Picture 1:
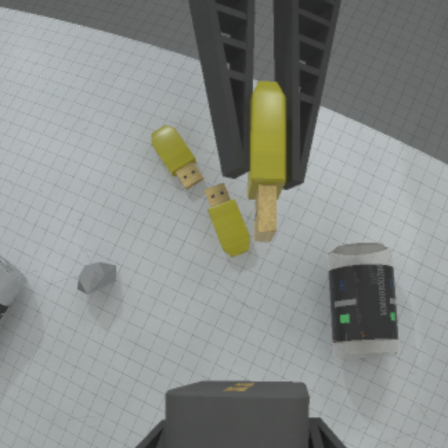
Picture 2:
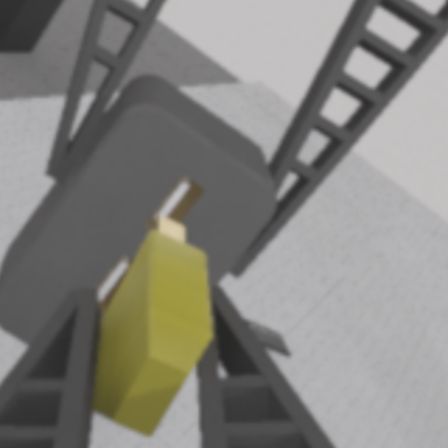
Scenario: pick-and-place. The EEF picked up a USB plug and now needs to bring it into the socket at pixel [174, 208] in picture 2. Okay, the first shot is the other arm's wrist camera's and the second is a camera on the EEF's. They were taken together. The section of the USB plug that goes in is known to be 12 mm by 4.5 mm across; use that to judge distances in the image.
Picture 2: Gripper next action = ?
Twist the USB plug 9 deg clockwise, as seen from its back end. Shift the USB plug 3.5 mm right and 7.3 mm farther from the camera. Then push it straight in.
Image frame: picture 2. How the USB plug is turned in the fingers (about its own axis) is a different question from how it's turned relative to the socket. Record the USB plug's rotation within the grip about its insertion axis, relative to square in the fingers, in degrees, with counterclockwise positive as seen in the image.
-28°
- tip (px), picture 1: (265, 236)
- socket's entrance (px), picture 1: (236, 388)
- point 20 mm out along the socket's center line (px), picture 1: (237, 310)
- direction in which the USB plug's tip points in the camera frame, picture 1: [-0.01, 1.00, -0.04]
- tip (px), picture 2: (153, 253)
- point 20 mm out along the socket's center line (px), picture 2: (175, 250)
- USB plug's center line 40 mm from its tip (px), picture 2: (150, 391)
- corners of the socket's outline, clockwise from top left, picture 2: (183, 174), (205, 189), (166, 240), (144, 226)
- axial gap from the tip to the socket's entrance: 38.2 mm
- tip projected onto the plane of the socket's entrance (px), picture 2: (156, 170)
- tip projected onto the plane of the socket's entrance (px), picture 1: (263, 390)
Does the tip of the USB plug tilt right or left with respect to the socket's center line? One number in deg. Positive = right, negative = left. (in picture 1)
0
